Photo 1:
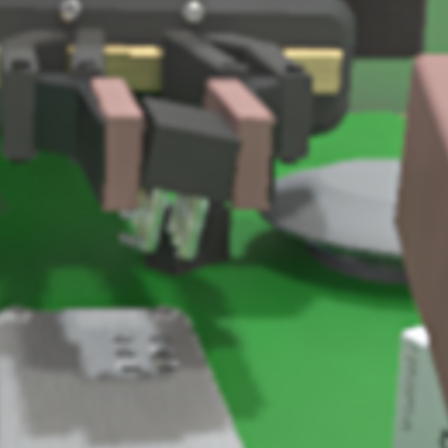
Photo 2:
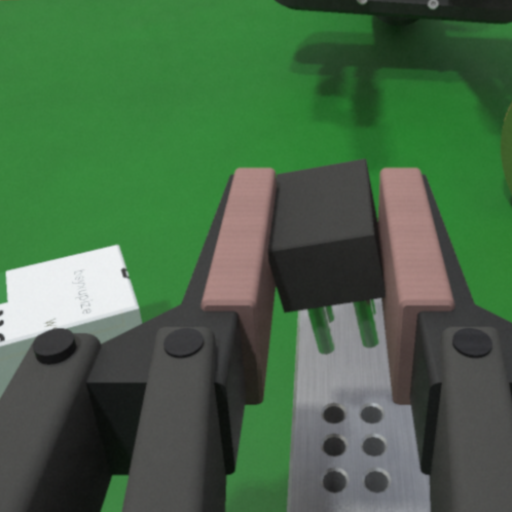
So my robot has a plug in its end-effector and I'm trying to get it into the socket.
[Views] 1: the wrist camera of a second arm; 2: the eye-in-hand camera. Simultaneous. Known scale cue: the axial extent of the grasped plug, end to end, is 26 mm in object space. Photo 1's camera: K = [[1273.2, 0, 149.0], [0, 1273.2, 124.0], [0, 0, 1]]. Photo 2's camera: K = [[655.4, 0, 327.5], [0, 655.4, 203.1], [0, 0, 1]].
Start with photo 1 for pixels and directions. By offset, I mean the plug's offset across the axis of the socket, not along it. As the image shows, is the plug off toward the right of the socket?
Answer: Yes
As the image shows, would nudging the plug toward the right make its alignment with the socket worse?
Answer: Yes
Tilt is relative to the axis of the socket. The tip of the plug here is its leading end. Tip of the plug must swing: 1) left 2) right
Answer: 2
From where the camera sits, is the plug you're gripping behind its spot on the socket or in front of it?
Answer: In front
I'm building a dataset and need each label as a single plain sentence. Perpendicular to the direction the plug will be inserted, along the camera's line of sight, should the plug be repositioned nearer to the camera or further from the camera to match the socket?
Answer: It should be repositioned further from the camera.
